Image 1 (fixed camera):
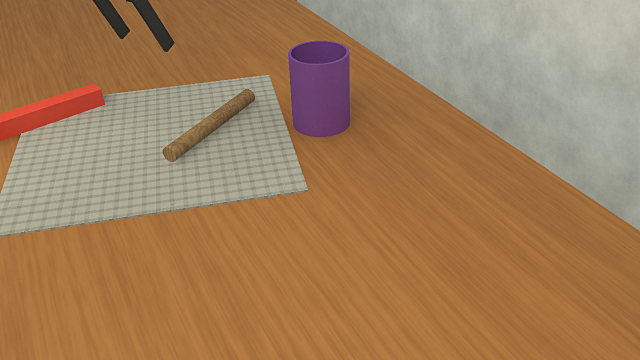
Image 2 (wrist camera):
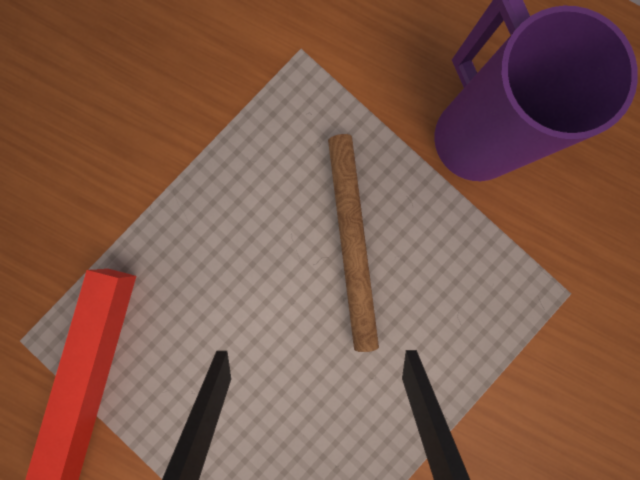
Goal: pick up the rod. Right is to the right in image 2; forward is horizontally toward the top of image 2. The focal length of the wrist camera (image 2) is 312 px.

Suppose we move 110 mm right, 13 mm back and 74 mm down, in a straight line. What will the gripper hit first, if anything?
Nothing

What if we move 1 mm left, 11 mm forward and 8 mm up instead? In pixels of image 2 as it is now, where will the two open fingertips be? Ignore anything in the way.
(223, 342) and (407, 341)

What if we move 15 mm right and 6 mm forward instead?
(265, 348) and (438, 347)
